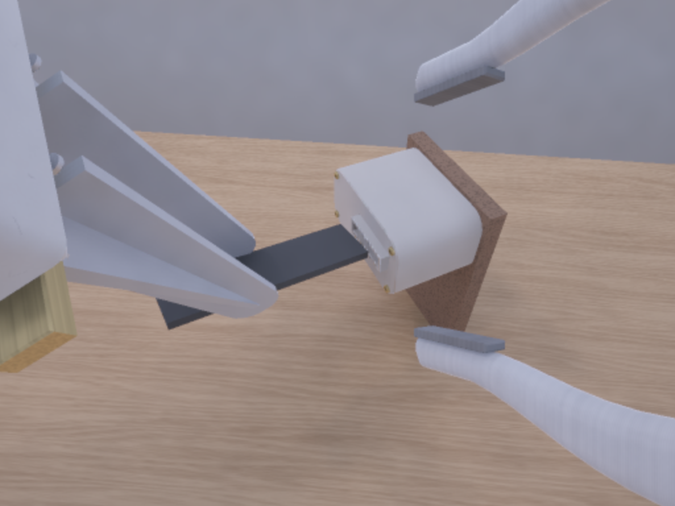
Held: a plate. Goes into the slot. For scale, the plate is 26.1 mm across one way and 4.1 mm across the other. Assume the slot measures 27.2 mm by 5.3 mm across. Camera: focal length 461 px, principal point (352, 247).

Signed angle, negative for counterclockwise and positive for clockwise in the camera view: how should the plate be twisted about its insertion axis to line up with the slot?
6°
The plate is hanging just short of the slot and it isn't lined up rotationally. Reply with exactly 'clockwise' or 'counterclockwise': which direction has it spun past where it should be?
counterclockwise
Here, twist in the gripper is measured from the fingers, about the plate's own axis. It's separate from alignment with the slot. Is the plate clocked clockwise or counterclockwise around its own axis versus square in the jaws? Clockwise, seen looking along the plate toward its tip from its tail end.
Counterclockwise
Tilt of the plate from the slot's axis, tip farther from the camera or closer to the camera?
Farther
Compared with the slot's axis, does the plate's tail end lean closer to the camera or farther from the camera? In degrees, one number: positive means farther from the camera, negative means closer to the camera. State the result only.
-8
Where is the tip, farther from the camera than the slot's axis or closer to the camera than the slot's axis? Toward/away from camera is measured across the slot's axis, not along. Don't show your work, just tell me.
Farther
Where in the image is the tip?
(354, 240)
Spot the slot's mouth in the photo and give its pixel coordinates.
(364, 243)
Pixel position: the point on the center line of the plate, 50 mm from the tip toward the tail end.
(263, 270)
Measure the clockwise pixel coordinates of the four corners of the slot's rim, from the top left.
(353, 223), (377, 258), (377, 266), (352, 230)
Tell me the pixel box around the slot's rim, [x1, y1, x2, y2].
[352, 223, 377, 266]
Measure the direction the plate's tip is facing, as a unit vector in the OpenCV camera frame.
[0.85, -0.29, 0.44]
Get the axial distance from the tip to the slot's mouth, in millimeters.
3 mm
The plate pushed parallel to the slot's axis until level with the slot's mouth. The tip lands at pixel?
(359, 238)
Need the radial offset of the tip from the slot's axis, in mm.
6 mm
